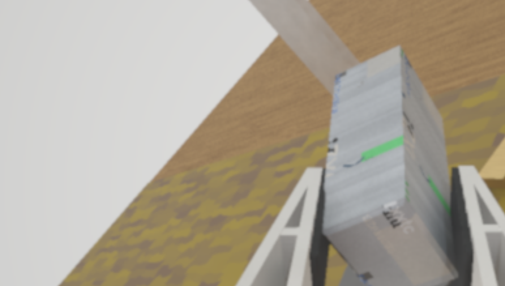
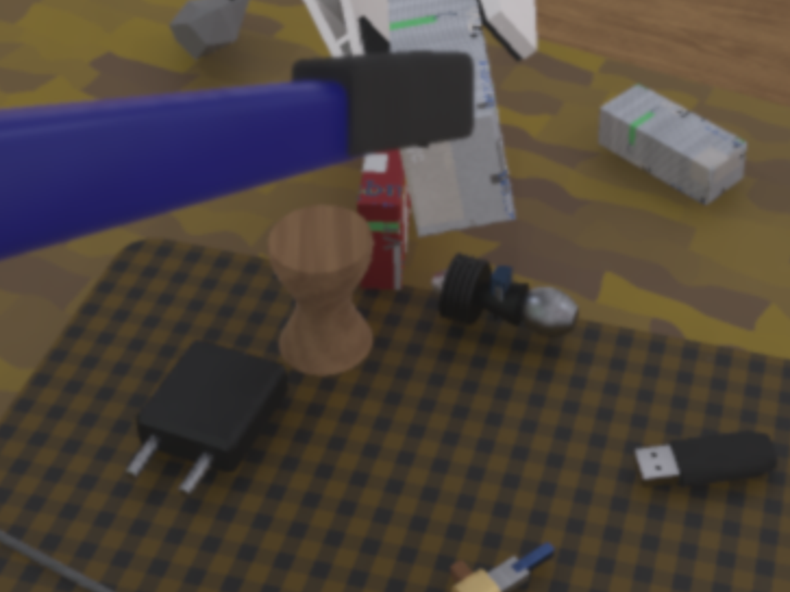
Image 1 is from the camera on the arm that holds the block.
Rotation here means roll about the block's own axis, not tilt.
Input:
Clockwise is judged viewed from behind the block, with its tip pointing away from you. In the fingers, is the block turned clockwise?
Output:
no
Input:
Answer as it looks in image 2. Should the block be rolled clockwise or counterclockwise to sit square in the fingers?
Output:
counterclockwise
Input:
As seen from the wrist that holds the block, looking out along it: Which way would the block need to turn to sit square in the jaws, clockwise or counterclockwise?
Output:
clockwise
